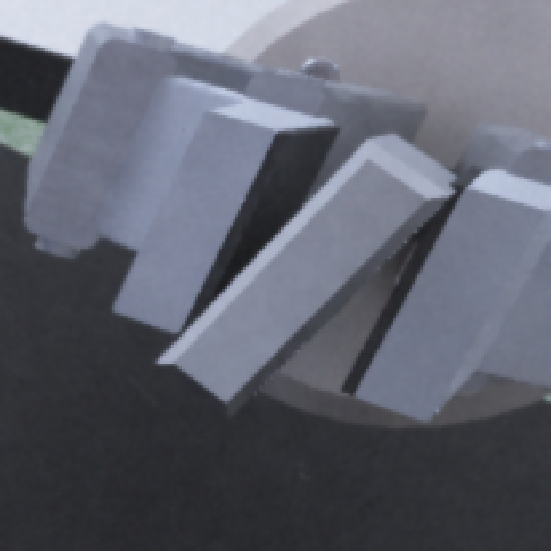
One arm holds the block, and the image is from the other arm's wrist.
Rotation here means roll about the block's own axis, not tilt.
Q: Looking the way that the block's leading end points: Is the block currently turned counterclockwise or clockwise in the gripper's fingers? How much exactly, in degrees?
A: 17.5° counterclockwise
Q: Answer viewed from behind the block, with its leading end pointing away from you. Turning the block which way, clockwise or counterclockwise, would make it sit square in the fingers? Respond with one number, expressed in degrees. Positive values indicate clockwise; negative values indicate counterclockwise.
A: 17.5
